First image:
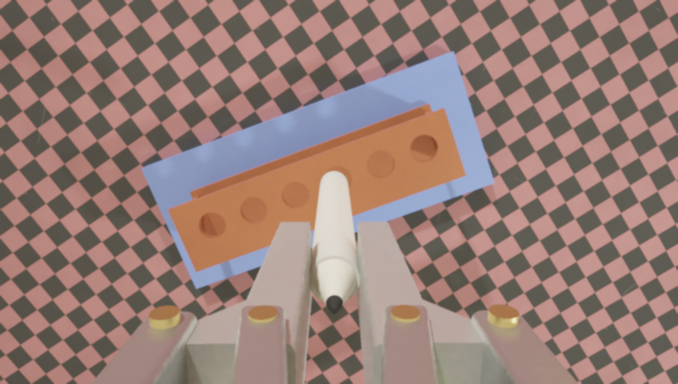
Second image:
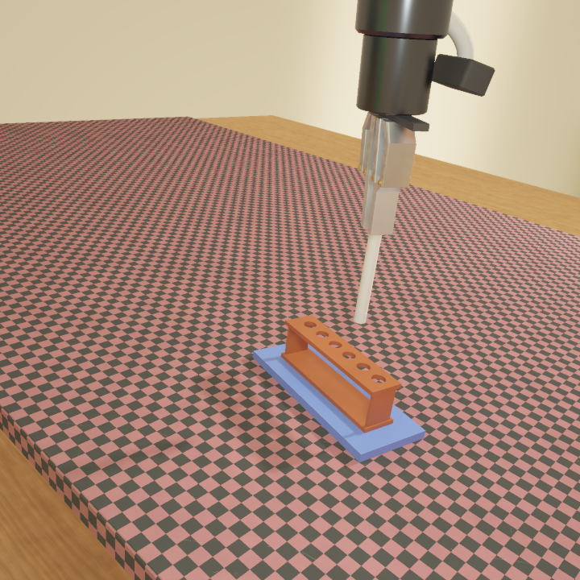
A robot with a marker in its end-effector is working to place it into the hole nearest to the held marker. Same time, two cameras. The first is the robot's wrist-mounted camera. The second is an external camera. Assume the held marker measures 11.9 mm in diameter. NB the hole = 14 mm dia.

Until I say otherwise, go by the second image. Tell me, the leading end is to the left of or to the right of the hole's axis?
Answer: Right
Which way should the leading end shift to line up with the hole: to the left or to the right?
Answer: Left
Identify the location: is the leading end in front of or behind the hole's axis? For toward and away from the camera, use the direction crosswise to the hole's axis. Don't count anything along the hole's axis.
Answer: Behind
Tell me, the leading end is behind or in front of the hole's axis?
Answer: Behind
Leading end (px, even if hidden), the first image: (334, 184)
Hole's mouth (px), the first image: (337, 179)
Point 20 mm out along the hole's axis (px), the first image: (338, 188)
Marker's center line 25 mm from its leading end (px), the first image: (334, 197)
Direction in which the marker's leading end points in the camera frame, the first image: [-0.01, -0.21, 0.98]
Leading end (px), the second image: (359, 321)
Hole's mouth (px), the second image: (348, 355)
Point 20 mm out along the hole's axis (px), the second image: (352, 337)
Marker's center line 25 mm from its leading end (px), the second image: (363, 298)
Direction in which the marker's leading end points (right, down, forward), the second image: [-0.11, 0.90, 0.41]
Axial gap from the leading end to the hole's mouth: 37.0 mm
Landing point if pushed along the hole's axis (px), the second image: (353, 354)
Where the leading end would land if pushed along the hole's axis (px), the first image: (334, 169)
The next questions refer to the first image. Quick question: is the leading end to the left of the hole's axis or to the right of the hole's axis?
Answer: Left
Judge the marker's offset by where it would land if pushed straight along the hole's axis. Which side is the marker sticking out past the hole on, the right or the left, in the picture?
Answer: left
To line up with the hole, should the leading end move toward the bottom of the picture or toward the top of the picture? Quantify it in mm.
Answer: 5.4 mm down
